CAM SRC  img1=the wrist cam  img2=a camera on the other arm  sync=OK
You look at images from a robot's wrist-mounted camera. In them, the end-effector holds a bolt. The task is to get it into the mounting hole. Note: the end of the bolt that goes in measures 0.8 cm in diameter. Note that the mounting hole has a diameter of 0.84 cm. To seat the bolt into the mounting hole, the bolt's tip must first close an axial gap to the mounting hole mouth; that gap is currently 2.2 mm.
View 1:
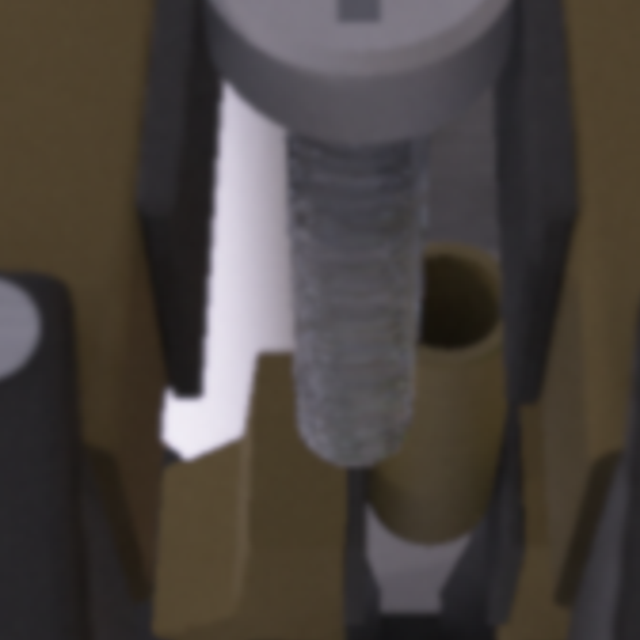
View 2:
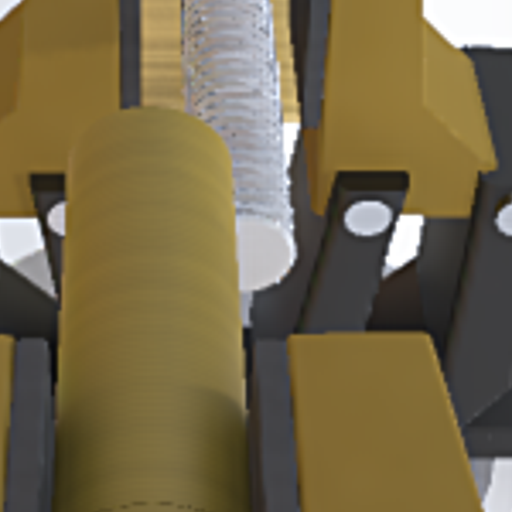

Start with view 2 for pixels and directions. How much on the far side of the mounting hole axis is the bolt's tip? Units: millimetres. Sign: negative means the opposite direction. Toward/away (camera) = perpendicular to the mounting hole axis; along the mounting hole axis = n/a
+11.0

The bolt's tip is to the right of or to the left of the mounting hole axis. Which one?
Right
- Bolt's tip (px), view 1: [354, 417]
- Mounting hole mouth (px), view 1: [447, 302]
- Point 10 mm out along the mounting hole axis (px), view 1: [454, 231]
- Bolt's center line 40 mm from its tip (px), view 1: [358, 81]
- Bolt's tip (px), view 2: [242, 257]
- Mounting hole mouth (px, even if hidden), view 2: [149, 166]
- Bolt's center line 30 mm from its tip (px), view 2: [226, 17]
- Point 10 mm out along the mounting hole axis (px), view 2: [149, 76]
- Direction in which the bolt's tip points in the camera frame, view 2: [-0.01, 0.73, -0.68]
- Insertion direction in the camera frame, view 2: [-0.01, 0.73, -0.68]
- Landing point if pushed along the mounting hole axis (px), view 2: [243, 278]
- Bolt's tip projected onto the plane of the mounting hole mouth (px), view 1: [354, 430]

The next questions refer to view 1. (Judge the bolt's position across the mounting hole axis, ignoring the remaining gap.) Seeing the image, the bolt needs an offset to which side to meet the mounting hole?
The right

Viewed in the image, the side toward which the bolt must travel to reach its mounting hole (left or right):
Right
